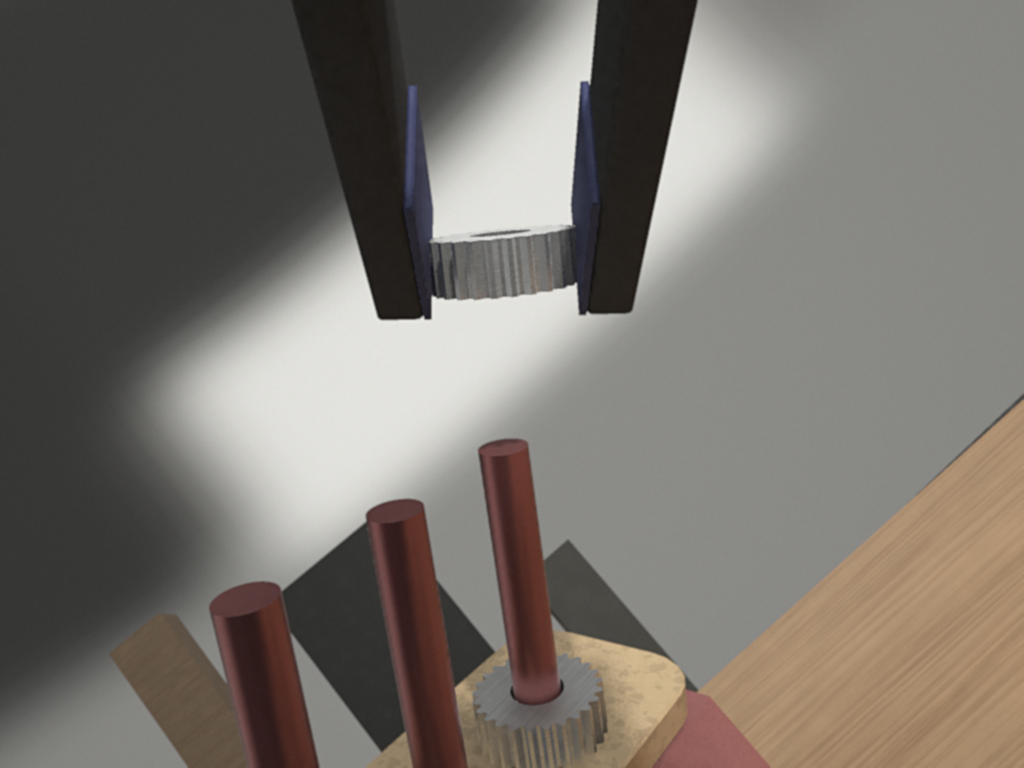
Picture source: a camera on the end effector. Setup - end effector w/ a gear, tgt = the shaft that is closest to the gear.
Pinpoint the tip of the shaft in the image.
(503,447)
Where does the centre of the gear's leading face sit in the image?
(505,287)
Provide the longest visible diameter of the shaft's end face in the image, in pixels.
51 px
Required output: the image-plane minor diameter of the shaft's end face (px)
17 px
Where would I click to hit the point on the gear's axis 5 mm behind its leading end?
(502,257)
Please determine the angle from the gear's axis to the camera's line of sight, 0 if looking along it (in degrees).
83°
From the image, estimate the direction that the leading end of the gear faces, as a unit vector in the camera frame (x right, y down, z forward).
[0.10, 0.97, 0.23]
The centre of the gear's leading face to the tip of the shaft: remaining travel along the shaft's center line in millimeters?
26.8 mm
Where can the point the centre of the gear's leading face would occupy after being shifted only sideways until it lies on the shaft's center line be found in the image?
(481,292)
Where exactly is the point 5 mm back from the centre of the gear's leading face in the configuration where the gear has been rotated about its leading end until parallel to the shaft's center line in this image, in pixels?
(501,257)
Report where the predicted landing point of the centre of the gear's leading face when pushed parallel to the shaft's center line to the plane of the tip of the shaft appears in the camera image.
(526,441)
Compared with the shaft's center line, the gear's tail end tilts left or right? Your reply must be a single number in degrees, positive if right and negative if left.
+2
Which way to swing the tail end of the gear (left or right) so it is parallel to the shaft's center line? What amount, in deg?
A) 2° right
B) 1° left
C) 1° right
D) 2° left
D
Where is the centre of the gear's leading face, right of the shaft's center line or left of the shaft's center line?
Right
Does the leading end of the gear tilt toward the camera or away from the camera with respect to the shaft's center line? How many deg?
Toward, 2°
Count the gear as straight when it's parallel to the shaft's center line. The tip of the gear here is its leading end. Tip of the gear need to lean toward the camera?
No
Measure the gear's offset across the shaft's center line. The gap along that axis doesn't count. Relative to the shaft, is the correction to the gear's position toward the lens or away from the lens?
Toward the lens
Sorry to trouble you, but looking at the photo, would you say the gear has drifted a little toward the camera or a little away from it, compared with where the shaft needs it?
away
